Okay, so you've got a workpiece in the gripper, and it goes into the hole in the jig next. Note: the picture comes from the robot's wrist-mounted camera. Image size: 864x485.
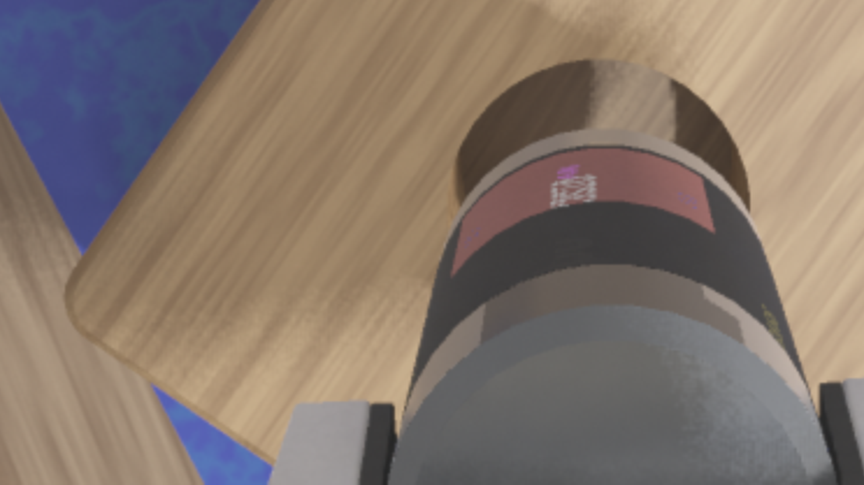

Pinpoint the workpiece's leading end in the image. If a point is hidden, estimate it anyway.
(602, 285)
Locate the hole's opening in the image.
(598, 209)
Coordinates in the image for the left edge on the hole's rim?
(446, 209)
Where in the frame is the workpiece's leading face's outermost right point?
(748, 285)
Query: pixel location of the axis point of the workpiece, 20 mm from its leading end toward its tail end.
(605, 354)
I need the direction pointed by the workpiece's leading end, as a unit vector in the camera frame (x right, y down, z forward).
[0.01, -0.08, 1.00]
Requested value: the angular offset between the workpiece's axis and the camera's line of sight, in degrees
19
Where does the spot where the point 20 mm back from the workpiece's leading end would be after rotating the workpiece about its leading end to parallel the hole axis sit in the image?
(606, 347)
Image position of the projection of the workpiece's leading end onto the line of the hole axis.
(602, 279)
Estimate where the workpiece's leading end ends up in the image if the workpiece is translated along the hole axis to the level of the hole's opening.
(599, 215)
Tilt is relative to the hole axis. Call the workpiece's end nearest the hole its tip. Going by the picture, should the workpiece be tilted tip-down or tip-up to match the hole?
tip-down
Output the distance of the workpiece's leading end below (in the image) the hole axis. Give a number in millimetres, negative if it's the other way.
+0.7
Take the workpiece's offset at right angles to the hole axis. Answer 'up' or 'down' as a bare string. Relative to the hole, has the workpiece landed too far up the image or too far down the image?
down
